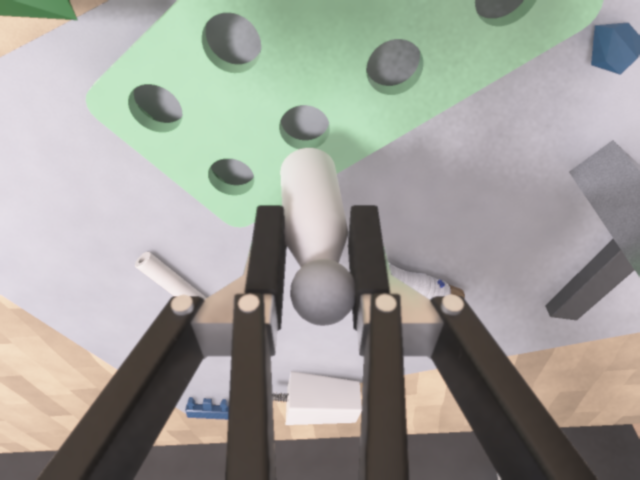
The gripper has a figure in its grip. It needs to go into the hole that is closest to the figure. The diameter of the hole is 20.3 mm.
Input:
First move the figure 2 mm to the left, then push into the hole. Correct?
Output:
No. Tilt the figure's rear end 5 degrees to the left and 2 degrees away from the viewer, pivoting on its leading end. Then make that move, and guide it straight in.
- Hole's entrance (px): (304, 128)
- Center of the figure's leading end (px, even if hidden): (308, 170)
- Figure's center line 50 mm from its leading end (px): (321, 278)
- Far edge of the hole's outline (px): (304, 150)
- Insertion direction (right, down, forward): [0.00, -0.72, 0.69]
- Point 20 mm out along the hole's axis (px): (303, 158)
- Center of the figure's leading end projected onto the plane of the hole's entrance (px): (309, 128)
